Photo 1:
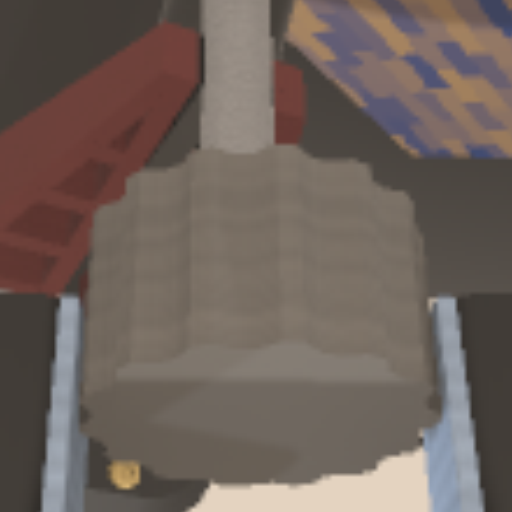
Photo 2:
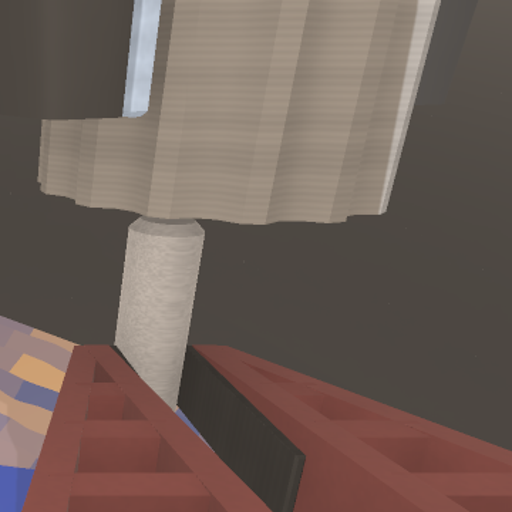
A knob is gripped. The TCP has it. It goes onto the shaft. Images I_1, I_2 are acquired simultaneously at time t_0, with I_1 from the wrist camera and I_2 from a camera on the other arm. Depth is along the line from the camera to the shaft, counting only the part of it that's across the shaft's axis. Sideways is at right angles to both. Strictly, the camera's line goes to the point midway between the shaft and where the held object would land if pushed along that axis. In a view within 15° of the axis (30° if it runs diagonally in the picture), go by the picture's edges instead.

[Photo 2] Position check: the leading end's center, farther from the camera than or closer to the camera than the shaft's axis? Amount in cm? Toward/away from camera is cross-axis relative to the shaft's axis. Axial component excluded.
Closer, 0.01 cm

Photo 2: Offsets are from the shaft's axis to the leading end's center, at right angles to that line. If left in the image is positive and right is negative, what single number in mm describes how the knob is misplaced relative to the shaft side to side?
-2.7 mm

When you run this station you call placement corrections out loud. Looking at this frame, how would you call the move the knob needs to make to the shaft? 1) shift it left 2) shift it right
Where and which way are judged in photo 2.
1

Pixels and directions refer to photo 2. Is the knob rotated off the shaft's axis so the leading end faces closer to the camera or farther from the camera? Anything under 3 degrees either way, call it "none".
none
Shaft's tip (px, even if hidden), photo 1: (238, 207)
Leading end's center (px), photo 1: (254, 245)
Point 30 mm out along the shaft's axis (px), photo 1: (241, 477)
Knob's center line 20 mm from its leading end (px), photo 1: (258, 420)
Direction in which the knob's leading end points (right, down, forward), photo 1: [0.00, -0.85, 0.52]
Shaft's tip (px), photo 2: (167, 219)
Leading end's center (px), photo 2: (198, 189)
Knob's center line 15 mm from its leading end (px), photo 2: (222, 40)
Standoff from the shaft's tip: 0.35 cm
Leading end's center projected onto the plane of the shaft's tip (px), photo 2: (193, 221)
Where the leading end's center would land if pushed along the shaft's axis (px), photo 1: (254, 218)
